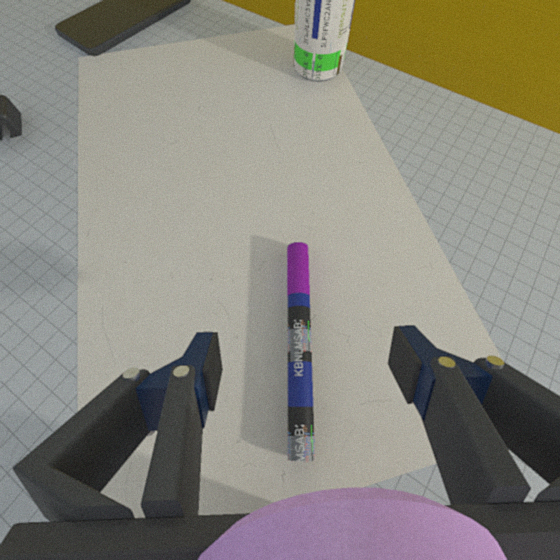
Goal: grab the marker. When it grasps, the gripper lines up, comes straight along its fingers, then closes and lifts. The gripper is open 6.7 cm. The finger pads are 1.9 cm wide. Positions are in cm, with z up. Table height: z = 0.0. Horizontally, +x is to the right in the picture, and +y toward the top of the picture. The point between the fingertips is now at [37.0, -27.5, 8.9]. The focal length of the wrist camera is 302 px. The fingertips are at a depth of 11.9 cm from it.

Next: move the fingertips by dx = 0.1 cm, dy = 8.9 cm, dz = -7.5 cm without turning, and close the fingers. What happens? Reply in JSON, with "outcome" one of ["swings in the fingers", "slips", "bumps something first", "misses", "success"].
{"outcome": "success"}
